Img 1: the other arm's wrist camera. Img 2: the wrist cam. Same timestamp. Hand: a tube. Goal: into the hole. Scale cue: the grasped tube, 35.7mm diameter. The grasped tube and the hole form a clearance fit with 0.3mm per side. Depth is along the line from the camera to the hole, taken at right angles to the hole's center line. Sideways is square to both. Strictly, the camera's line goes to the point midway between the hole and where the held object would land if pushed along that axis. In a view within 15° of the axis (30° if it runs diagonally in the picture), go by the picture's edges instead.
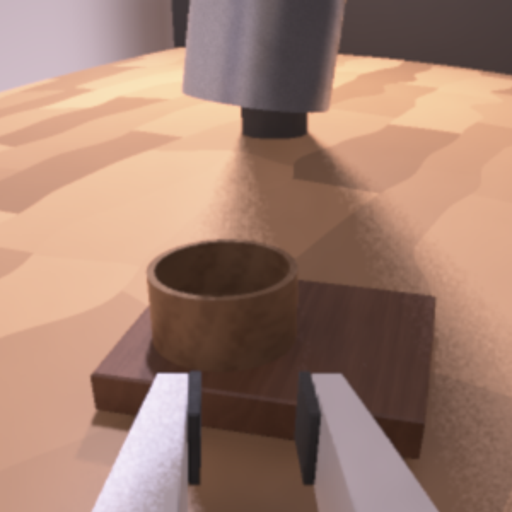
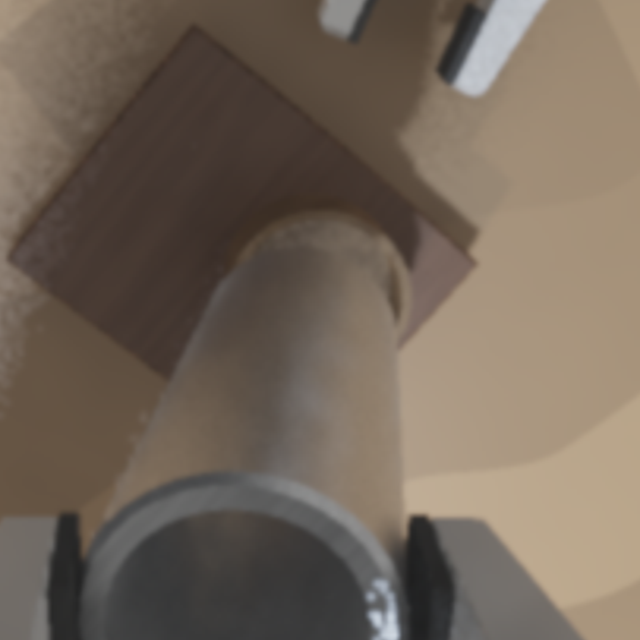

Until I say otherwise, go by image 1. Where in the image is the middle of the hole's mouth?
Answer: (221, 266)
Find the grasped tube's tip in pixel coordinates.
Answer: (255, 98)
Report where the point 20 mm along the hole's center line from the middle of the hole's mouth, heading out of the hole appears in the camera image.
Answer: (219, 195)
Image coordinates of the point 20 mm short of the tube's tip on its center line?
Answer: (265, 18)
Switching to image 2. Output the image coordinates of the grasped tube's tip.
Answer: (299, 342)
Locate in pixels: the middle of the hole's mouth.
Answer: (319, 301)
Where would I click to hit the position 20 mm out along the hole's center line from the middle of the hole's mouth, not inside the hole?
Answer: (330, 327)
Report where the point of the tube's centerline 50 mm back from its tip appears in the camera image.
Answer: (279, 437)
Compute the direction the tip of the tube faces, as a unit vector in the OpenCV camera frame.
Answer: [0.15, -0.45, 0.88]
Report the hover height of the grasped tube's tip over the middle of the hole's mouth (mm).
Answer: 45.3 mm
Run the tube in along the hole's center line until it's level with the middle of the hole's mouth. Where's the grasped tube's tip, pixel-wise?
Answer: (280, 280)
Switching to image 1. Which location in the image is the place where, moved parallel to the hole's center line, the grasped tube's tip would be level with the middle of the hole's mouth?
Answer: (258, 267)
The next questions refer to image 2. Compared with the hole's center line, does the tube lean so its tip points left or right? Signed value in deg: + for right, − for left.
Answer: 8
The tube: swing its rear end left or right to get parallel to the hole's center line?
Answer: Right
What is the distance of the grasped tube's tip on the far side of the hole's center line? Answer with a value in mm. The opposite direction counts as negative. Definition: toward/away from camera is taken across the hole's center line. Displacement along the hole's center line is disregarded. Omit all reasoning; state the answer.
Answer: -7.3
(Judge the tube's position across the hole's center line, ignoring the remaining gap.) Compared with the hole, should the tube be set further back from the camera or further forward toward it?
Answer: Further back
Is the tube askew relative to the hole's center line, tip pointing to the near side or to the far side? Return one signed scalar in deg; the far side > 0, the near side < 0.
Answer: 4
